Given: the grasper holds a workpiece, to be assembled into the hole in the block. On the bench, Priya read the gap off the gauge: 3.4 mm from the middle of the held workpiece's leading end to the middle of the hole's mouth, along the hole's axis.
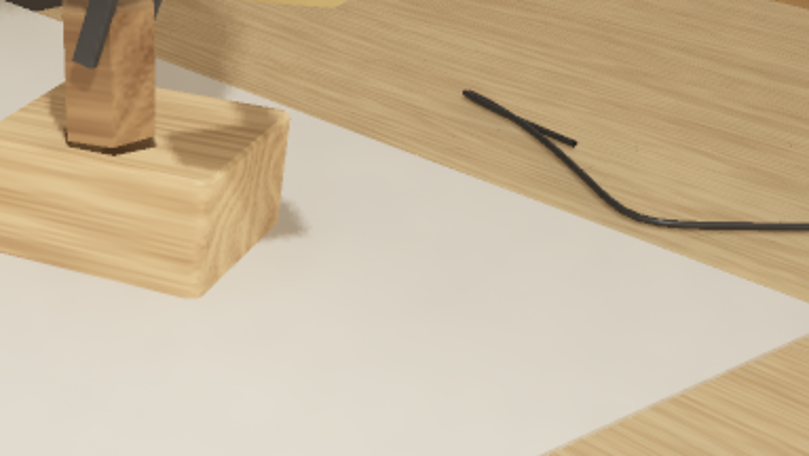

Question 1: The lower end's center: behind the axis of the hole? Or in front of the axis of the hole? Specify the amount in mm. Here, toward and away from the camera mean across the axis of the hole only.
Unclear from this view: somewhere between 5.0 mm in front and 6.0 mm behind. I'd look again from closer, or from another side.
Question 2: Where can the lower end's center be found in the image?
[110, 129]
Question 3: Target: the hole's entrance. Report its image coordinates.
[109, 137]
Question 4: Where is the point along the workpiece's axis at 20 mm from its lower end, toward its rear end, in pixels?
[109, 84]
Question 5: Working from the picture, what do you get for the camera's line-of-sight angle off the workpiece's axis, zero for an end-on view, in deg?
69
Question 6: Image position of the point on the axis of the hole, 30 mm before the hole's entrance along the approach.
[113, 69]
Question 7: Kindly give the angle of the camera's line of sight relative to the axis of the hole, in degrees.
69
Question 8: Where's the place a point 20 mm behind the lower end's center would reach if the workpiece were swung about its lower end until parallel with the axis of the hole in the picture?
[112, 84]
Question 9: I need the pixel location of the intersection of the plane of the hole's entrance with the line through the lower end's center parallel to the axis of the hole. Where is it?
[109, 137]
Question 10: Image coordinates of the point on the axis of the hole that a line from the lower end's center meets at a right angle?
[110, 129]
